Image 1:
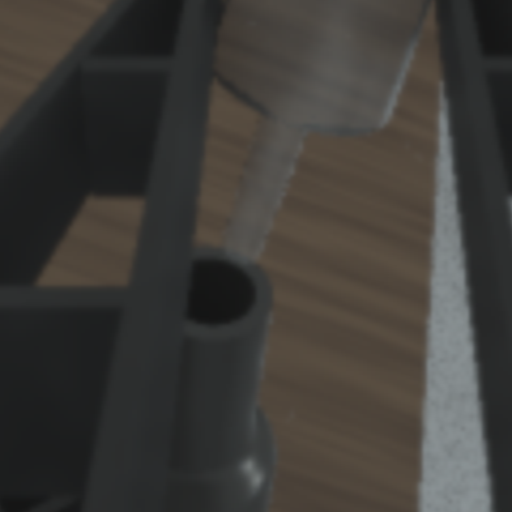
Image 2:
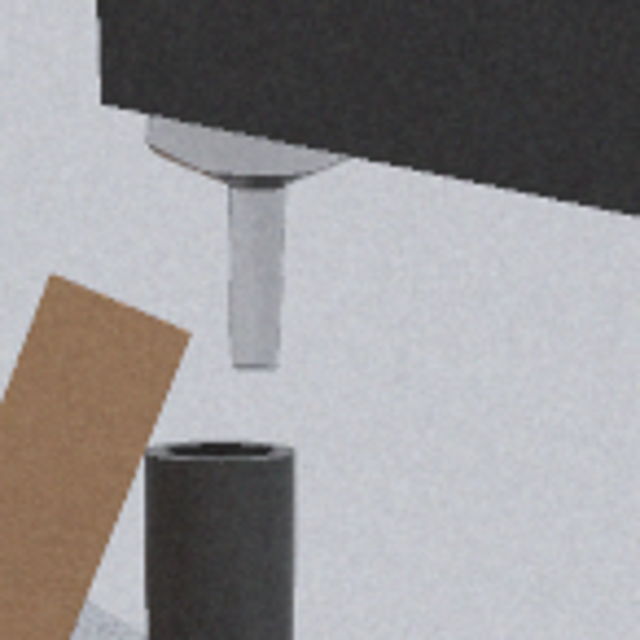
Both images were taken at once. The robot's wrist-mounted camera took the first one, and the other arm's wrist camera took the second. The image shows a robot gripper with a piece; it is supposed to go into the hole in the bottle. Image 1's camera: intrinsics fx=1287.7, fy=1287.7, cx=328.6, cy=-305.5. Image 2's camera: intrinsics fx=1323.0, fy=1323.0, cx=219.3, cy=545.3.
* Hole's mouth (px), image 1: (210,290)
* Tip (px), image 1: (239,250)
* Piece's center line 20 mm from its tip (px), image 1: (309,48)
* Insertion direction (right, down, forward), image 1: [-0.14, 0.95, 0.28]
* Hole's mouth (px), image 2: (220,450)
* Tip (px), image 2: (255,367)
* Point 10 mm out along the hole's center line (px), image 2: (220,316)
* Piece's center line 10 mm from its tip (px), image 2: (256,235)
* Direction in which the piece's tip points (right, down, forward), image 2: [-0.01, 1.00, -0.01]
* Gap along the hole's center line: 6.2 mm
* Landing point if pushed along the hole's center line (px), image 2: (254,449)
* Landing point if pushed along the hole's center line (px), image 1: (231,307)

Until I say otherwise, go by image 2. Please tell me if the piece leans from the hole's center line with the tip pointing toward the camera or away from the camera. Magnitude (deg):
Toward, 12 degrees

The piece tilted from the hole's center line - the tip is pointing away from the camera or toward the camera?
Toward

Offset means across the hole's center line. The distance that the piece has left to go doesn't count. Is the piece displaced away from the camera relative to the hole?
Yes

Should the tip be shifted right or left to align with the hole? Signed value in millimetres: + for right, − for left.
-2.6

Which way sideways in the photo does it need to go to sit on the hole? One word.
left

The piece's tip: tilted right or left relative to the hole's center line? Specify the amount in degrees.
Left, 1 degree

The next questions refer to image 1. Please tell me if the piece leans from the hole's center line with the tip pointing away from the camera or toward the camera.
Toward

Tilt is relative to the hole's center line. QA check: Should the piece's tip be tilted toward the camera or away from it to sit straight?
The tip should be tilted 7° away from the camera.
